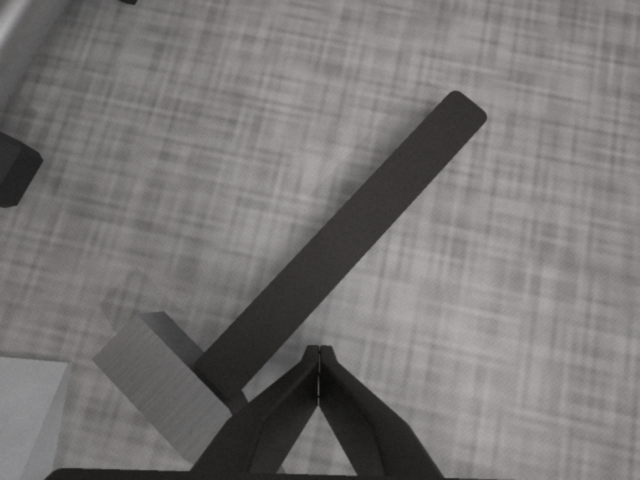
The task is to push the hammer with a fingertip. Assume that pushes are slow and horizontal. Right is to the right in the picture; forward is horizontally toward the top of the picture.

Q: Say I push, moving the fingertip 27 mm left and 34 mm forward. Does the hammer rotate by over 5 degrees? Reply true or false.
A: true

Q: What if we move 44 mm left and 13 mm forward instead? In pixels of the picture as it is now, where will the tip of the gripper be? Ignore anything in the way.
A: [228, 337]
